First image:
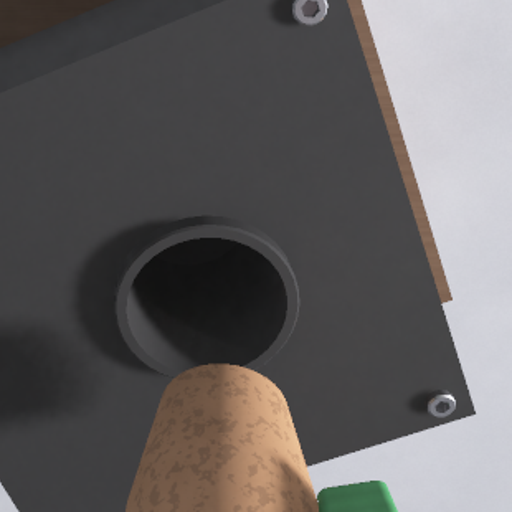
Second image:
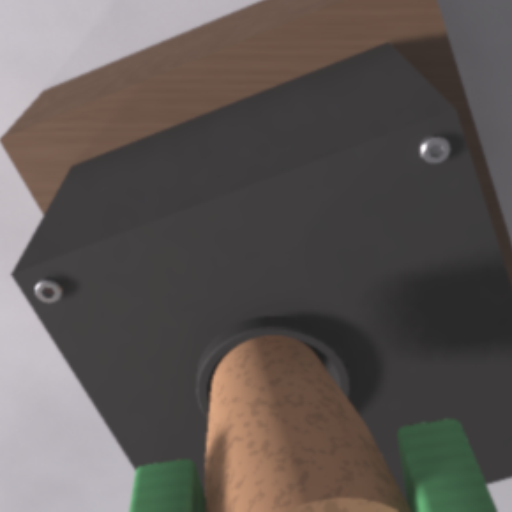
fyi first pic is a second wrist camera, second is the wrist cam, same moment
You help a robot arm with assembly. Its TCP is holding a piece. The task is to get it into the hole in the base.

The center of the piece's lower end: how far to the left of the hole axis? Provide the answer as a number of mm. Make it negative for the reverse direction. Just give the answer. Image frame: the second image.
+1
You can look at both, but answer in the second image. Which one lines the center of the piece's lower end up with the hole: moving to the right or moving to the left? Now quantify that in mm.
right, 1 mm
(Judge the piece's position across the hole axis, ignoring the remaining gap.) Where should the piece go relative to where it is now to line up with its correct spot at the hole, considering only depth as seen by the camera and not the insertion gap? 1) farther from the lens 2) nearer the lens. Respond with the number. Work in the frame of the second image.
1
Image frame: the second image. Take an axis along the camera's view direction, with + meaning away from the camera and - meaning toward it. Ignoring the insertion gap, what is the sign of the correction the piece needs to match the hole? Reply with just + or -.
+
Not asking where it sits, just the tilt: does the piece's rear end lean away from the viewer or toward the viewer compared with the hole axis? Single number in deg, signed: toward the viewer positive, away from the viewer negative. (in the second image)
+5
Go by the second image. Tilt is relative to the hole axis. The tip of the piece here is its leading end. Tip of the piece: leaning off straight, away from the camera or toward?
Away
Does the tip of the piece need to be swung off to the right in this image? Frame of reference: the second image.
Yes.
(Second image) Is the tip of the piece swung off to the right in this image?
No.
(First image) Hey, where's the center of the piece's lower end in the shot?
x=223, y=411
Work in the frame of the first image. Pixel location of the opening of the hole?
x=206, y=308
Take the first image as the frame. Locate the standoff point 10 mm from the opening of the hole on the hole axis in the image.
x=214, y=349
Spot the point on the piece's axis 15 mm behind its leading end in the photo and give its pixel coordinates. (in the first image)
x=223, y=503
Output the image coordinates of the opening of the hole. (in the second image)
x=273, y=391
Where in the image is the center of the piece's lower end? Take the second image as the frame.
x=267, y=385
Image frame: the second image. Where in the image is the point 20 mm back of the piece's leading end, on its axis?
x=295, y=484
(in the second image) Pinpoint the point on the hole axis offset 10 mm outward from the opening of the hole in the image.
x=277, y=435
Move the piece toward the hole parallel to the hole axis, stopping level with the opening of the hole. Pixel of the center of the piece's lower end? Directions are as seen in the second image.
x=264, y=343
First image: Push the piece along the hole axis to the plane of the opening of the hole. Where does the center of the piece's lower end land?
x=215, y=367
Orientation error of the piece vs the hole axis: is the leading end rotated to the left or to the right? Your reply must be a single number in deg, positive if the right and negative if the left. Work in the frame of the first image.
+8
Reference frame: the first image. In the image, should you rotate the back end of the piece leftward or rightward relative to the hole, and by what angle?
Rightward, 8°
